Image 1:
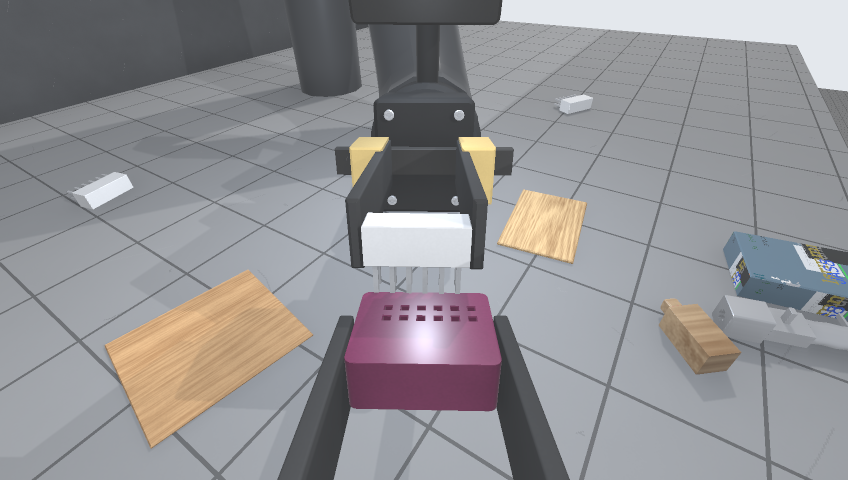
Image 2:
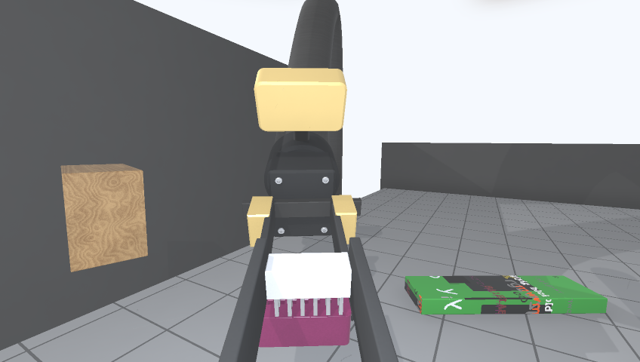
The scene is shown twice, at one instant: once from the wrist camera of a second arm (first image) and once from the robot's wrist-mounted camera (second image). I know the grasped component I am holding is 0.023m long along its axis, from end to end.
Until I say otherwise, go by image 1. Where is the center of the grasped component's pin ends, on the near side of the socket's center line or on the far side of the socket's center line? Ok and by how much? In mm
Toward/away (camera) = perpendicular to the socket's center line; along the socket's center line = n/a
Far side, 9.9 mm

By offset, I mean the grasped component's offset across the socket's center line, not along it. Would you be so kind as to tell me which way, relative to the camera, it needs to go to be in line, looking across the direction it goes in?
Toward the camera
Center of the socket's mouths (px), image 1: (429, 312)
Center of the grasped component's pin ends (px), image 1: (417, 287)
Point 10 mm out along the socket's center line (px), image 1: (429, 284)
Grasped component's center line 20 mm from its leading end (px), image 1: (417, 230)
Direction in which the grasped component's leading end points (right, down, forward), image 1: [0.00, 0.91, 0.42]
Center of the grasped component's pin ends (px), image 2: (309, 309)
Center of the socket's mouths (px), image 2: (299, 297)
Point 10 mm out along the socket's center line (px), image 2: (299, 278)
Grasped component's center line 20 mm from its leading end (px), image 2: (308, 268)
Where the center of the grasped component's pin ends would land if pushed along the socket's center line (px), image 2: (309, 314)
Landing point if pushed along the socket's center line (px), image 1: (417, 294)

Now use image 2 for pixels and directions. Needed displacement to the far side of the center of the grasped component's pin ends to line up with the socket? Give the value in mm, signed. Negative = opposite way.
9.9

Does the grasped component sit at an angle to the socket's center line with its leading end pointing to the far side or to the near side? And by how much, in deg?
Far side, 0.3°
